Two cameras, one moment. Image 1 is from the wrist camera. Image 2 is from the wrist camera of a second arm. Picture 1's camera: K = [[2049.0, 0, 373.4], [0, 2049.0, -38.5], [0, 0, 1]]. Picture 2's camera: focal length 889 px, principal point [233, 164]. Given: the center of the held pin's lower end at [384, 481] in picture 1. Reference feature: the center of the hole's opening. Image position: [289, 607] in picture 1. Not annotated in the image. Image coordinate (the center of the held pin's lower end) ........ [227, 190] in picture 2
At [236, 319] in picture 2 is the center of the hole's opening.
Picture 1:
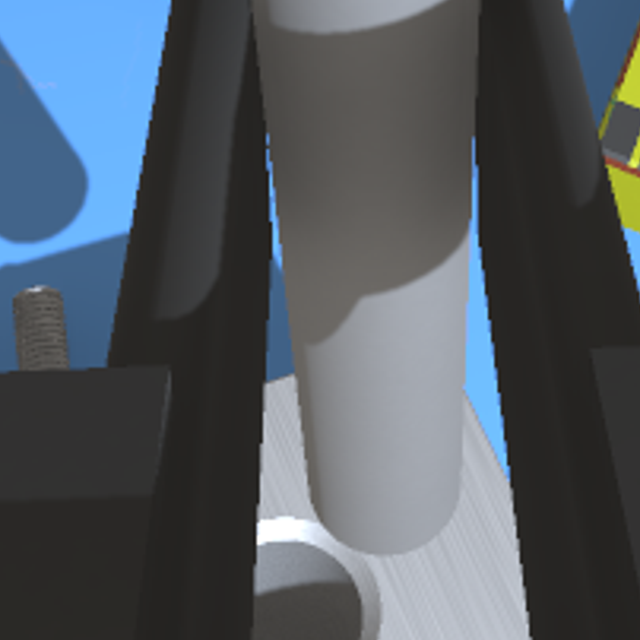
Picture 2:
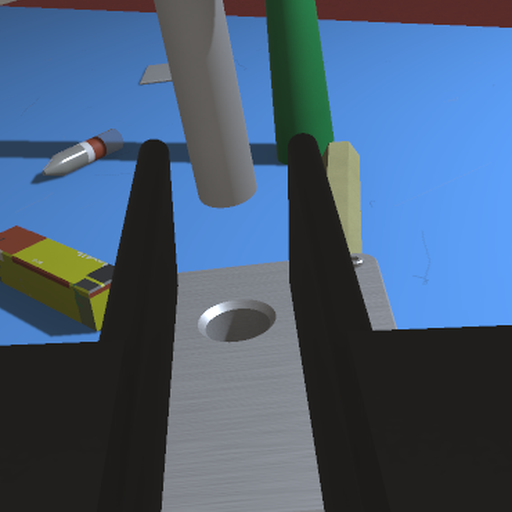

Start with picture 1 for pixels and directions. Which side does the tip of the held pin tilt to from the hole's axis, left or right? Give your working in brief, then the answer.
Tip at [384, 481]
50 mm back along its center line: [372, 164]
If it were straight, that would be at [507, 147]
The difference has a component of 122.1 px left
At about 16.23 px/mm, that's 122.1 / 16.23 = 7.5 mm
Its top leans asin(7.5 / 50) = 9° that way, so its tip points right
Answer: Right
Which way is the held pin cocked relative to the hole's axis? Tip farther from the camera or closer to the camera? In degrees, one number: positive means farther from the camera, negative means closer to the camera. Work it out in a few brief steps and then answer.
Tip at [384, 481]
50 mm back along its center line: [372, 164]
If it were straight, that would be at [507, 147]
The difference has a component of 53.7 px closer to the camera
At about 13.43 px/mm, that's 53.7 / 13.43 = 4.0 mm
Its top leans asin(4.0 / 50) = 5° that way, so its tip points farther from the camera
Answer: +5
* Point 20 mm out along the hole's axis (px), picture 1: [317, 520]
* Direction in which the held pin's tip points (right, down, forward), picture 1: [0.02, 0.59, 0.81]
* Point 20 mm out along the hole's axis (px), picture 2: [224, 237]
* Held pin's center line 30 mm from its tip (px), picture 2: [201, 61]
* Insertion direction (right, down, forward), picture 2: [0.13, 0.92, 0.36]
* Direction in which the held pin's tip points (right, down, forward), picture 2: [0.17, 0.84, 0.51]
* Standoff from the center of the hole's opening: 28.7 mm
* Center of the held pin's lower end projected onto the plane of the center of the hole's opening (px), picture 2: [244, 309]
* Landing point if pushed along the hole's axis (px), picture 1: [336, 610]
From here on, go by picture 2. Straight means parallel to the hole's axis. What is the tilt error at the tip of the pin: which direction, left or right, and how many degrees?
Right, 3°
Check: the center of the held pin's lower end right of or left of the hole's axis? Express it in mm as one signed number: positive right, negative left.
+2.1
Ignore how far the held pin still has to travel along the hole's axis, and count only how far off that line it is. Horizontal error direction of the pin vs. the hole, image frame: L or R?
R
